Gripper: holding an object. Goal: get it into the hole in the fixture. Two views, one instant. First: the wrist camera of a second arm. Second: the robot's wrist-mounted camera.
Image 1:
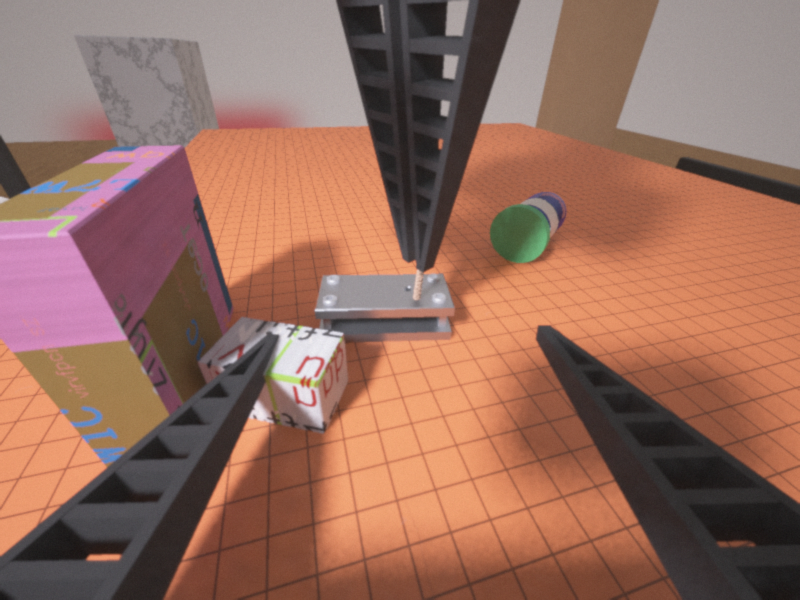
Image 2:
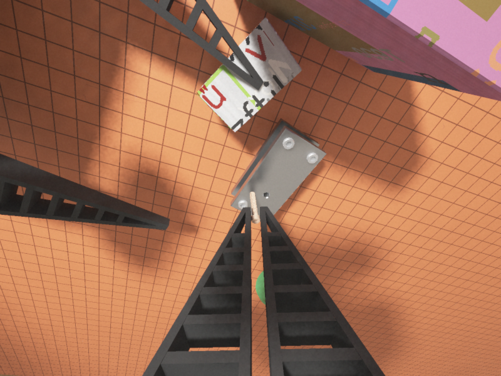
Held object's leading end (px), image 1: (416, 298)
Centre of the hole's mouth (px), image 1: (407, 288)
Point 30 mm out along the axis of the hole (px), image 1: (410, 222)
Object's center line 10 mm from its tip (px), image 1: (419, 276)
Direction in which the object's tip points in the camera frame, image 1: [-0.10, 0.88, 0.47]
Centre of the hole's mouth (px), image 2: (266, 195)
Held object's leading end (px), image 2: (252, 193)
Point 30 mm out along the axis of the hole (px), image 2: (272, 232)
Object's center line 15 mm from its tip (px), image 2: (254, 212)
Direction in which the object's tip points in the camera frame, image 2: [-0.09, -0.65, 0.76]
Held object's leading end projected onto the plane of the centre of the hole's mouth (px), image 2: (252, 193)
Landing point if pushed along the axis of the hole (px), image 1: (416, 299)

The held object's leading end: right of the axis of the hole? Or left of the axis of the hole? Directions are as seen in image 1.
Right

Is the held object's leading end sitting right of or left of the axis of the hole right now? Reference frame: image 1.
Right

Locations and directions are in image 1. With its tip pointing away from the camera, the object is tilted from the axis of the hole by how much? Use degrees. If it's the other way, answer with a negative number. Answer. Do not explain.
-7

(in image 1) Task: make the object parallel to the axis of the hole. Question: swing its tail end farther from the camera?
No

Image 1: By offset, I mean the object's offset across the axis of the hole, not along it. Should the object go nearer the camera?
No

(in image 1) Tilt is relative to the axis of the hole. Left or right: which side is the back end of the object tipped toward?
Right

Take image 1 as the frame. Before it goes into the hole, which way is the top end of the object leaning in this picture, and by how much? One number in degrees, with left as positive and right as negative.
-4°

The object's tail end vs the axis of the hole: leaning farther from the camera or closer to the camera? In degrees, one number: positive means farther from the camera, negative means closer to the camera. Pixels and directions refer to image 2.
8
